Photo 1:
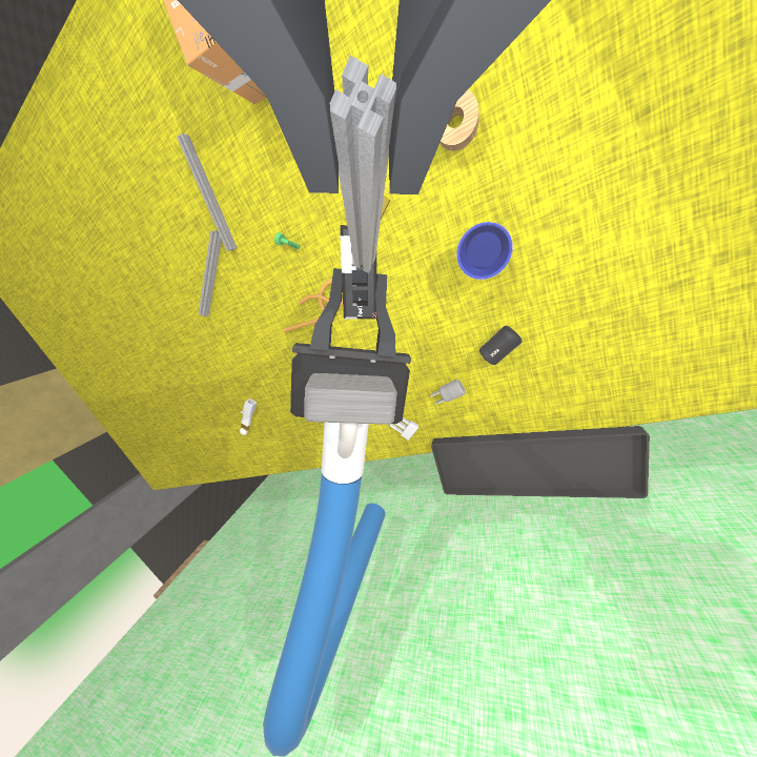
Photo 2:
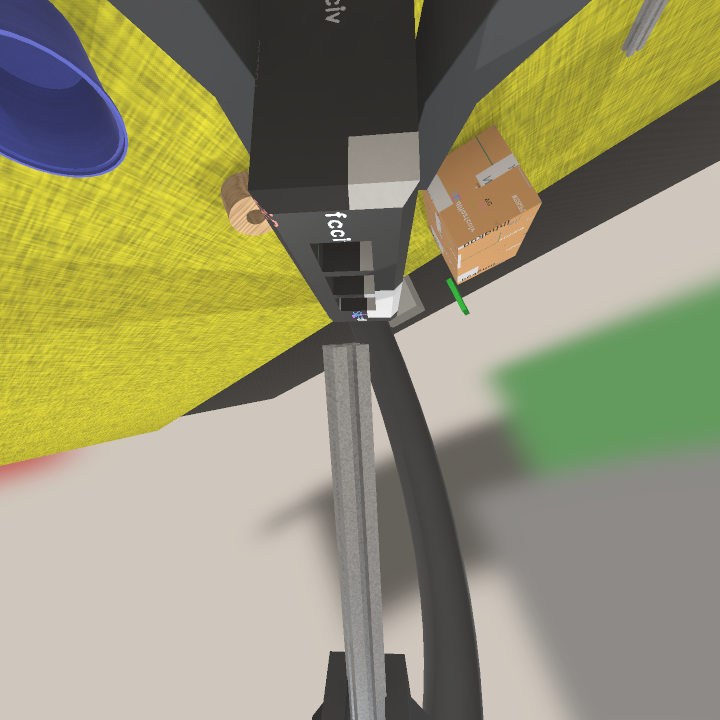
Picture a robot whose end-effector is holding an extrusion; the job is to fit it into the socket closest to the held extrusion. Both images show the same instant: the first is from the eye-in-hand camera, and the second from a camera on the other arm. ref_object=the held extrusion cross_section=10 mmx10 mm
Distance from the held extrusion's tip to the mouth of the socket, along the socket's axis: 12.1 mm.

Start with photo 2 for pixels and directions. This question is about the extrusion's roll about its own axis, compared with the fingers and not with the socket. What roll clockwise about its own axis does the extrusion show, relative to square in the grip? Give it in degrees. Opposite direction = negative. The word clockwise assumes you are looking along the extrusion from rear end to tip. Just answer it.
+27
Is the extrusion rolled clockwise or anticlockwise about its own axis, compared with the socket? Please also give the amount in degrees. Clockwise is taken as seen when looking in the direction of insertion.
clockwise, 27°
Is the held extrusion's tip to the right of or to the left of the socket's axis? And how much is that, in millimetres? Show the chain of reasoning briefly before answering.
Tip at [344, 344], socket at [356, 304]
Gap along the axis ≈ 12.1 mm
Pushed straight in, it lands at [345, 302]
Its miss has a component of 11.5 px to the left
Scale that way ≈ 3.52 px/mm
Offset = 11.5 / 3.52 = 3.3 mm
Final answer: left, 3.3 mm
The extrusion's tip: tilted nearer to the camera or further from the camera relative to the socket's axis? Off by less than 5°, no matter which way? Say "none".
nearer
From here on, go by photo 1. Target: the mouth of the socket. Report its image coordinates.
[359, 257]
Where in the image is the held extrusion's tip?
[364, 262]
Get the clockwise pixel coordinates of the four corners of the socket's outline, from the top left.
[351, 248], [367, 248], [367, 266], [351, 266]
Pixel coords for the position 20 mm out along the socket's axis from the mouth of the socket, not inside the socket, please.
[360, 259]
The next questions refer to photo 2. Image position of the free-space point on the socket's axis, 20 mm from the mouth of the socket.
[356, 374]
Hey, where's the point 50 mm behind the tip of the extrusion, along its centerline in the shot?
[355, 510]
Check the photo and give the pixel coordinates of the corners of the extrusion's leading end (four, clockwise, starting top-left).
[322, 345], [355, 342], [368, 344], [332, 347]
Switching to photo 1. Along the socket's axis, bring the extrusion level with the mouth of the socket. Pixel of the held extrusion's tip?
[364, 261]
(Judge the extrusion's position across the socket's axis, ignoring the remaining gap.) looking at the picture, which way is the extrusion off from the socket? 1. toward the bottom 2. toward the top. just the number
1
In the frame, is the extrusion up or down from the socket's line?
It's down from the line in the frame.
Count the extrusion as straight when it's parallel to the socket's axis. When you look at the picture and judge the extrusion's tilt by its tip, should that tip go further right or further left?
The tip should go further left.
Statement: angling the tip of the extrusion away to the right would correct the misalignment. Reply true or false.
false
